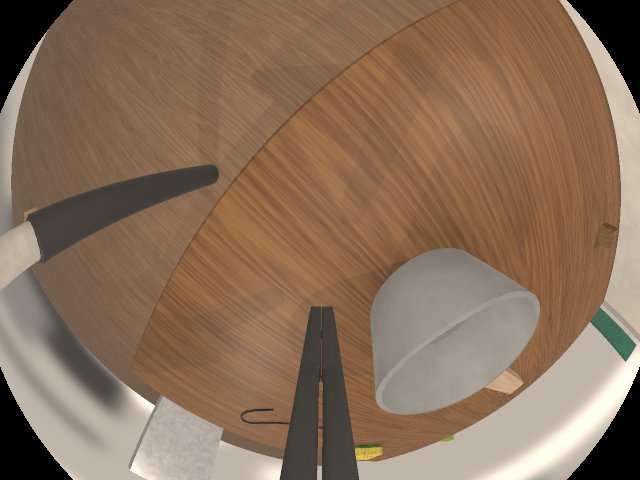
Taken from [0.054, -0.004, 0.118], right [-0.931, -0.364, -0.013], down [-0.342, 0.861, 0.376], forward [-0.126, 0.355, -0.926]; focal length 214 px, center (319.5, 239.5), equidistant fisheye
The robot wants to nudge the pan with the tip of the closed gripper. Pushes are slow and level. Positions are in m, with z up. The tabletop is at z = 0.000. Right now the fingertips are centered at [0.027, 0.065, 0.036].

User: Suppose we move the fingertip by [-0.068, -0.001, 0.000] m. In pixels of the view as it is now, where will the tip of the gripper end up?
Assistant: [424, 338]

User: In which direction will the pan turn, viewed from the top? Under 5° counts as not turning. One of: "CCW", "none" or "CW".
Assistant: none

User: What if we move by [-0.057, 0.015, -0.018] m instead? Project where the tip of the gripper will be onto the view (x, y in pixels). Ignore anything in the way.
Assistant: [390, 332]

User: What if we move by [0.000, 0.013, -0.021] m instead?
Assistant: [314, 306]

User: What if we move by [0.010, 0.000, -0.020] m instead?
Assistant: [306, 287]
